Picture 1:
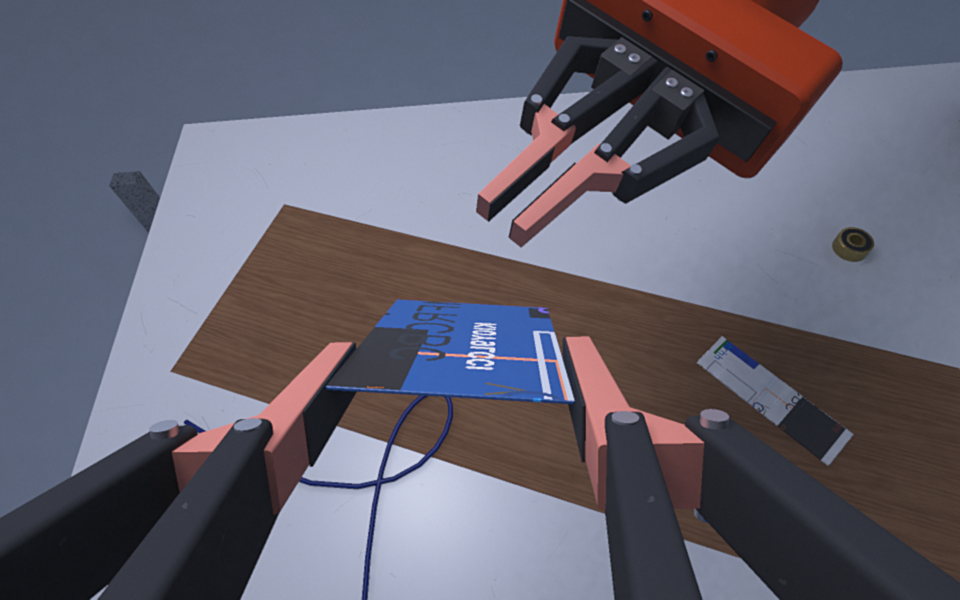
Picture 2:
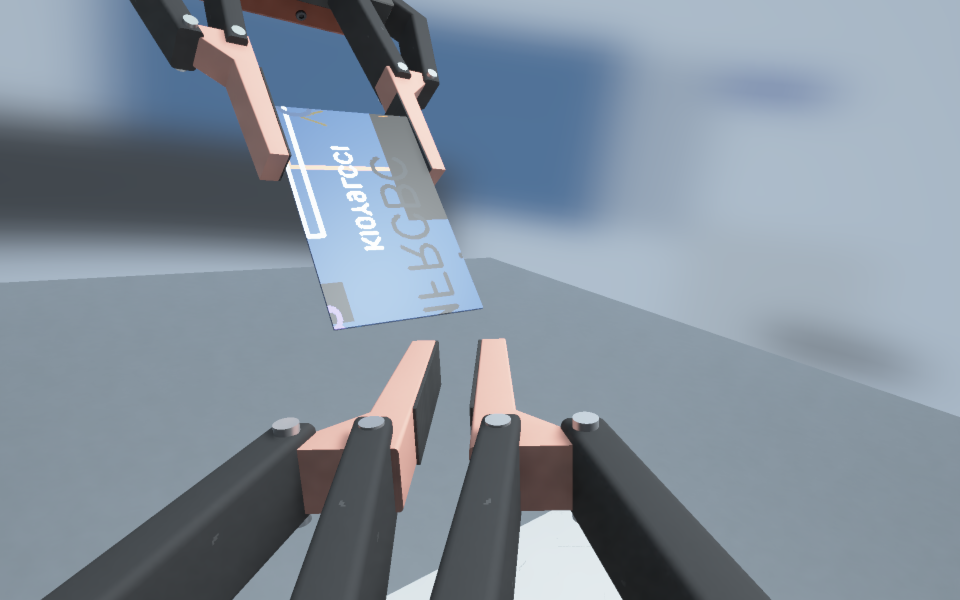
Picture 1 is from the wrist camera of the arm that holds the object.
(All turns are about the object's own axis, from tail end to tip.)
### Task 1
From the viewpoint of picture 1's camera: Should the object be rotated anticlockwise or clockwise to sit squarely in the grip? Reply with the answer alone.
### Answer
Anticlockwise
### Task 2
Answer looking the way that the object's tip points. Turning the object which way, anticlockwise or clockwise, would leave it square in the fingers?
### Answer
Anticlockwise
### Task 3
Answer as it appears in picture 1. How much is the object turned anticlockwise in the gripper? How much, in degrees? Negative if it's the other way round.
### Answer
-4.9
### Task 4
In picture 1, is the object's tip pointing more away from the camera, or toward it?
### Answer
Away
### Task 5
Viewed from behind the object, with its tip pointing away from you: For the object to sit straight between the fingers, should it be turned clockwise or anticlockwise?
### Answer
Anticlockwise
